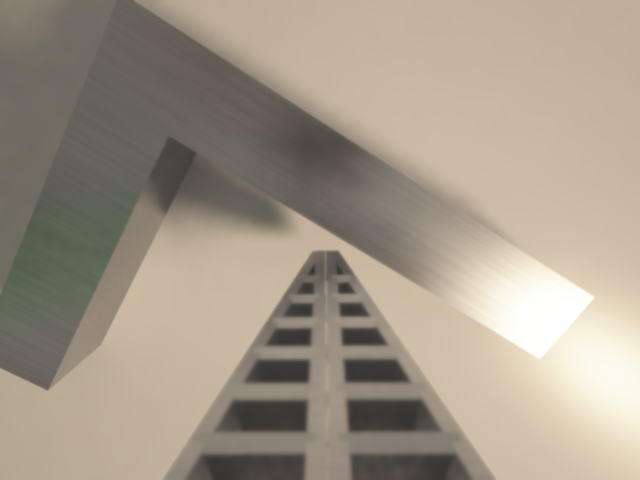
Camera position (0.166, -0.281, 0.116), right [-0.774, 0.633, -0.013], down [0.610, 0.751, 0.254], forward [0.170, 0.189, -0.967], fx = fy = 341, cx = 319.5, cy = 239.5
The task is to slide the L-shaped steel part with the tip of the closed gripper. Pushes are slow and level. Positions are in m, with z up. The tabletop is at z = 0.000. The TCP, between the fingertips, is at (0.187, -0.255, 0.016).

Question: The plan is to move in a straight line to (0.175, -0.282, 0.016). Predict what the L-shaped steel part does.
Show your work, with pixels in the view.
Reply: The push goes from (325, 263) to (298, 170).
In the view, it goes mostly up.
The center of mass is at (251, 212).
The push's line passes right of the center of mass.
Pushing up, right of the center of mass, turns it counterclockwise.
Answer: It slides, and turns counterclockwise by about 10° (seen from above).

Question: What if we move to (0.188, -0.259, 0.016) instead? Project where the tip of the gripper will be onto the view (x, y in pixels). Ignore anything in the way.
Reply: (313, 253)
